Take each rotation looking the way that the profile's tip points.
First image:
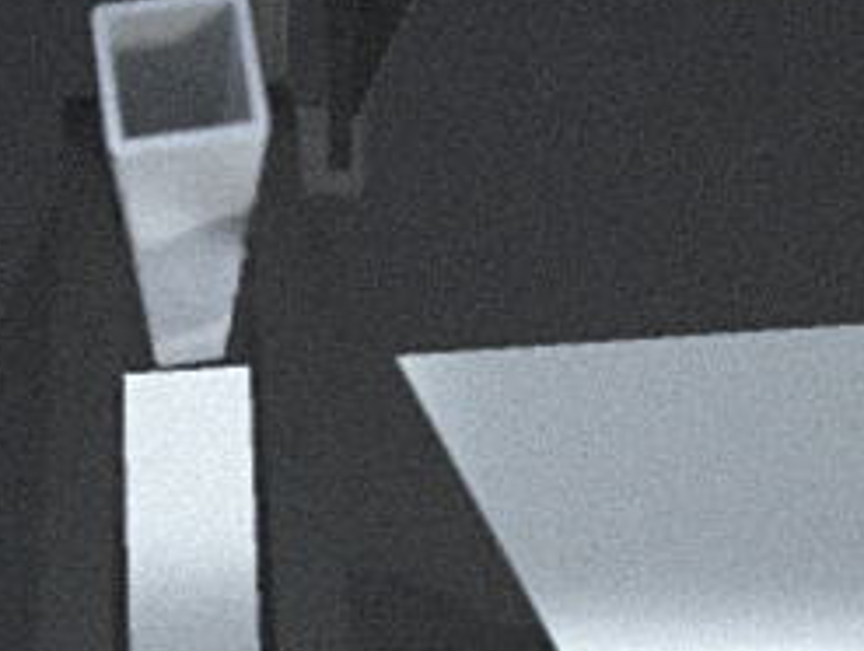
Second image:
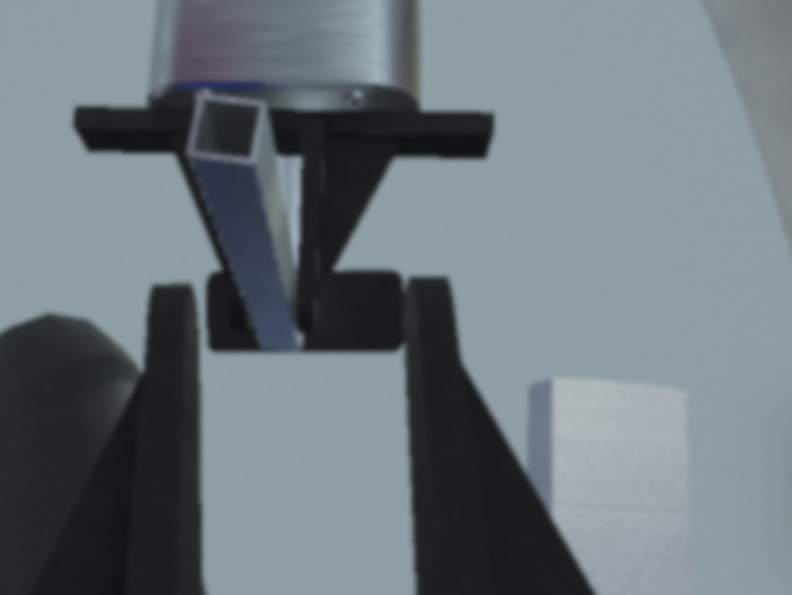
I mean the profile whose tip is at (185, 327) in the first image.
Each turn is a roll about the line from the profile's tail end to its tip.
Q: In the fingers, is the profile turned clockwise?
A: No
